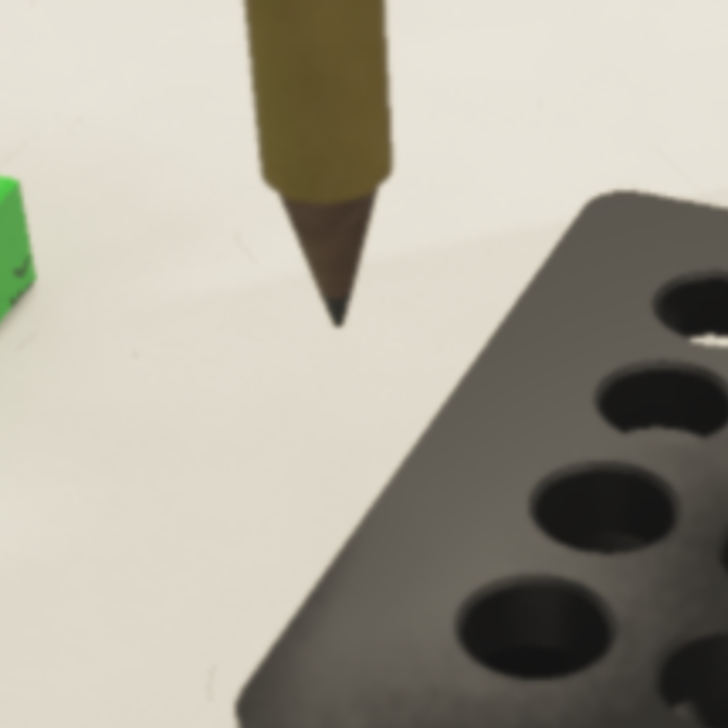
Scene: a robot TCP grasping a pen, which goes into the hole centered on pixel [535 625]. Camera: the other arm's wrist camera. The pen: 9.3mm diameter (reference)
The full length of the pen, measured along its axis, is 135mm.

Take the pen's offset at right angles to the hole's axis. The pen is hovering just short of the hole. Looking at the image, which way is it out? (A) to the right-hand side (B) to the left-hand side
B
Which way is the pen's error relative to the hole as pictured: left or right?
Left
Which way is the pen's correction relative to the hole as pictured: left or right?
Right
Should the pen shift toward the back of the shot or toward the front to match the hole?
Toward the front
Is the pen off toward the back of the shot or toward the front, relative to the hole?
Toward the back
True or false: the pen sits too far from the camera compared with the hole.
True
